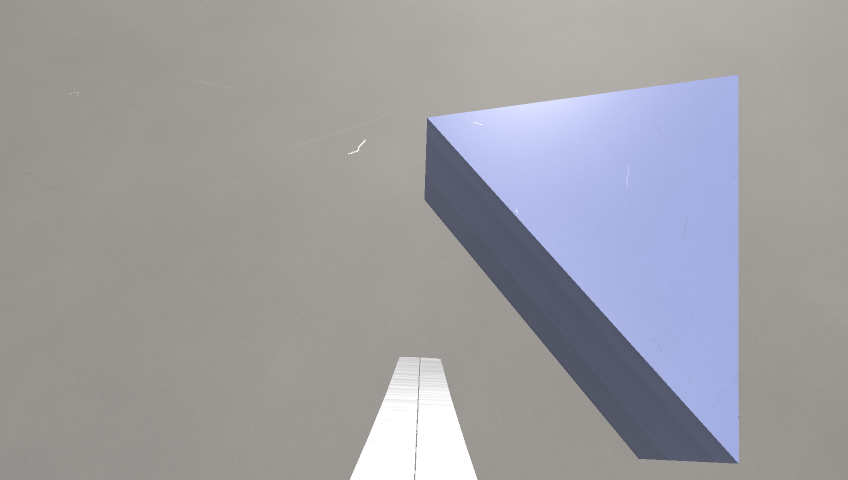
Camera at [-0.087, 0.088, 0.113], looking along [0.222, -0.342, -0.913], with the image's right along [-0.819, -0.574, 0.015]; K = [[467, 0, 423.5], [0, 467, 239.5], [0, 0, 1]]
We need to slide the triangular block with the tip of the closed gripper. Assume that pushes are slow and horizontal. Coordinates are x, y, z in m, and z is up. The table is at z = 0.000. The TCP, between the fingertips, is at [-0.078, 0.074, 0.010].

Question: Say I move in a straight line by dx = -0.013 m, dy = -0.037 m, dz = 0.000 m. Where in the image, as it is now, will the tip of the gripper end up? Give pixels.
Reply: [552, 267]

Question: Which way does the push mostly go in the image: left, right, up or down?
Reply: right

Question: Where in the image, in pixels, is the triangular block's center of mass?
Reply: [595, 230]

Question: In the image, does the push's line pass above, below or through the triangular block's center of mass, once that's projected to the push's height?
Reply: Through it

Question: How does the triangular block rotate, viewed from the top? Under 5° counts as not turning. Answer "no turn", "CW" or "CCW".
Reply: no turn

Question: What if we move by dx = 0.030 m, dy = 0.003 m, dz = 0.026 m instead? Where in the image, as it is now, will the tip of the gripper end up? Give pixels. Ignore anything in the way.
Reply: [273, 256]

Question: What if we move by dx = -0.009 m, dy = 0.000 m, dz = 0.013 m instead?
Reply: [459, 382]

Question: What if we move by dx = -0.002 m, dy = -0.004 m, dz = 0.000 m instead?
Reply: [440, 354]
